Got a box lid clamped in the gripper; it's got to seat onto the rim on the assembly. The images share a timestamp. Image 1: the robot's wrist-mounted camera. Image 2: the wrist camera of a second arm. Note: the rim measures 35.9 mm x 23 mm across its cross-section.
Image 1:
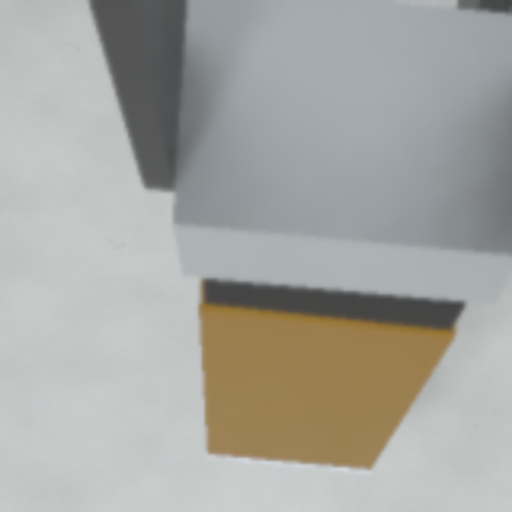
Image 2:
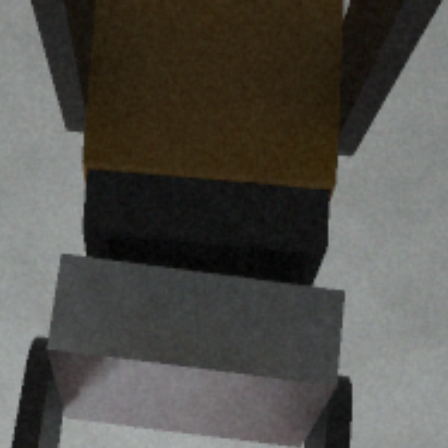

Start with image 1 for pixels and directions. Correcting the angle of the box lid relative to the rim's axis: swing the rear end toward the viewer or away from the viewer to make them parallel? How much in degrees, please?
Toward, 1°
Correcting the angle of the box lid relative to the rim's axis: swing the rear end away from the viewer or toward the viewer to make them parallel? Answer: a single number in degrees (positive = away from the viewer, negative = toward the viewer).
-1
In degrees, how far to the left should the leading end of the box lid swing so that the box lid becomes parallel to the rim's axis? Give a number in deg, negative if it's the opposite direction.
3
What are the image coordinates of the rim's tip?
(342, 207)
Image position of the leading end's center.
(347, 183)
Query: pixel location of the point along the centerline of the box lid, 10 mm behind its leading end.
(352, 141)
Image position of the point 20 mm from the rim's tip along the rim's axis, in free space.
(360, 131)
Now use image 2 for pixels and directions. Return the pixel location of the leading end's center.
(198, 316)
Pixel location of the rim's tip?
(200, 277)
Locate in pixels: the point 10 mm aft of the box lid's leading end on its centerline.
(191, 375)
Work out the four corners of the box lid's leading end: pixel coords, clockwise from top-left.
(61, 251), (345, 289), (308, 368), (77, 338)
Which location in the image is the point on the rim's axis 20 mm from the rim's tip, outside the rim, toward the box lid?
(193, 397)
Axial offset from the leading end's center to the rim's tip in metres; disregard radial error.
0.0067 m
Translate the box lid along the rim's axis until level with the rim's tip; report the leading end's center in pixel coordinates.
(200, 276)
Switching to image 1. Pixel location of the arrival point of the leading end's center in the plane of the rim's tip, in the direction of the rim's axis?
(342, 206)
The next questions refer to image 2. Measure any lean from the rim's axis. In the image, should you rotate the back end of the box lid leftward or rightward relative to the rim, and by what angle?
Rightward, 3°
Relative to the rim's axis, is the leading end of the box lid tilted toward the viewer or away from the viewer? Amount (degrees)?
Away, 2°
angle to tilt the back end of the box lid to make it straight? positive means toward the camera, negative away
-2°
